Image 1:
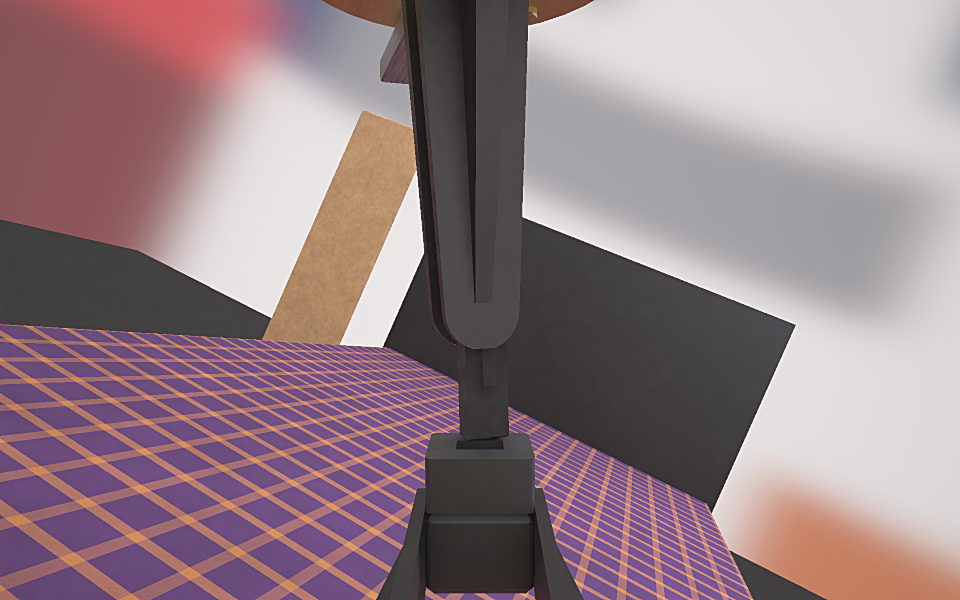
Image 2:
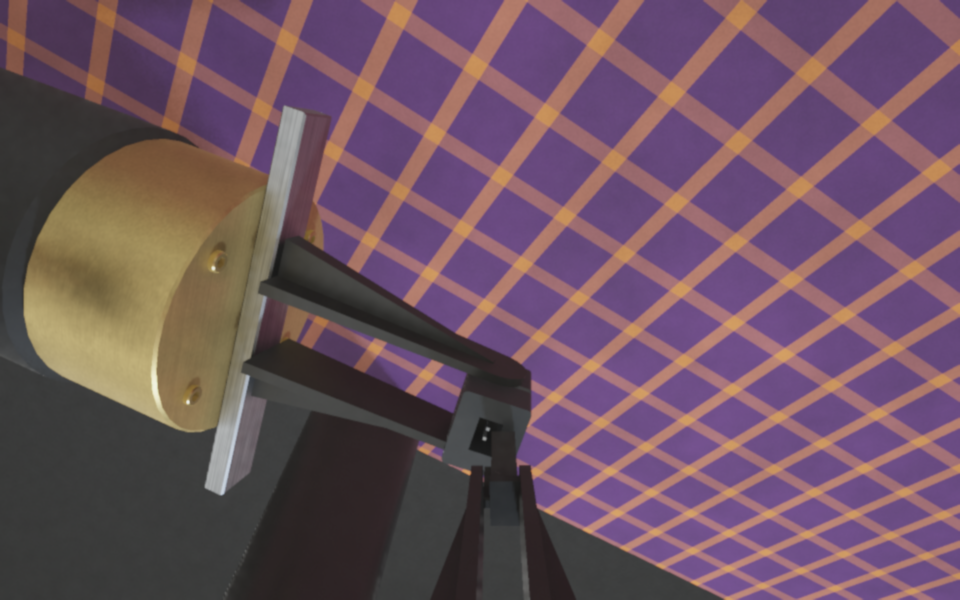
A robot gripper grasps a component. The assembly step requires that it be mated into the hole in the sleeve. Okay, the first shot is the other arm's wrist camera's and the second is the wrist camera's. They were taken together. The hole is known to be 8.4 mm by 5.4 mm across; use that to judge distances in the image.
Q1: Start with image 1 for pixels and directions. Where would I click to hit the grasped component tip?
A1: (484, 436)
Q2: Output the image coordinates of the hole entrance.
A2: (479, 444)
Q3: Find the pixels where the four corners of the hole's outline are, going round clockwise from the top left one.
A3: (457, 440), (502, 440), (504, 449), (455, 449)
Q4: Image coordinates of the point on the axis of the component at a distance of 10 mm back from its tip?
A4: (482, 382)
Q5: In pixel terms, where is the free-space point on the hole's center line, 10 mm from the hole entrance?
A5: (479, 389)
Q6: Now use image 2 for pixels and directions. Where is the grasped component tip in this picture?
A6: (503, 447)
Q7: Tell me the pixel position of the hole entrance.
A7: (485, 437)
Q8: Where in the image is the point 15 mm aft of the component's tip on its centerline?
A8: (504, 486)
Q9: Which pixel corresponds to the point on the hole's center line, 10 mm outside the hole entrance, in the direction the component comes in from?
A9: (482, 461)
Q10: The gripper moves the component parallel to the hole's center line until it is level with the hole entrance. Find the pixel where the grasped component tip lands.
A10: (503, 446)
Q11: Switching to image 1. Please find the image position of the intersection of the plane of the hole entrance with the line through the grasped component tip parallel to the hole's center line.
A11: (484, 437)
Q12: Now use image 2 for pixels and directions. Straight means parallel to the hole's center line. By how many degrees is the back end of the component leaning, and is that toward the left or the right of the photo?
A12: 3°, toward the right.
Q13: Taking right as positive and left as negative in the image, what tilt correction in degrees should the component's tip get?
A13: 3°
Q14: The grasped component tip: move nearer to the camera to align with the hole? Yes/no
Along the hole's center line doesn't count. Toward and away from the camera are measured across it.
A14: Yes
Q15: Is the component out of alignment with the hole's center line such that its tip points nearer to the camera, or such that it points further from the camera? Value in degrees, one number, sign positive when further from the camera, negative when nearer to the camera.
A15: +1
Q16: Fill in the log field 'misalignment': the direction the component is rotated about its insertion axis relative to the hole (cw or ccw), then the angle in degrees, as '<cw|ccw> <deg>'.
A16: ccw 19
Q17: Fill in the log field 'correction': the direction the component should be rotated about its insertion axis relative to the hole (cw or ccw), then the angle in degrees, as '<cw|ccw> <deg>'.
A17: cw 19
